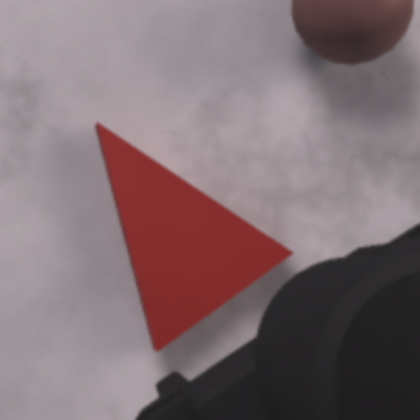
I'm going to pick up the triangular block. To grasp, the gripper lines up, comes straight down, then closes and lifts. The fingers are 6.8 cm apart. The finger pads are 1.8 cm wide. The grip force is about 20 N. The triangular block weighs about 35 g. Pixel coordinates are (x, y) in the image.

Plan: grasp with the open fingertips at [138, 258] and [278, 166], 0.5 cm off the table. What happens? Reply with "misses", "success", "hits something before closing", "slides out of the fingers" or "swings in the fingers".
hits something before closing
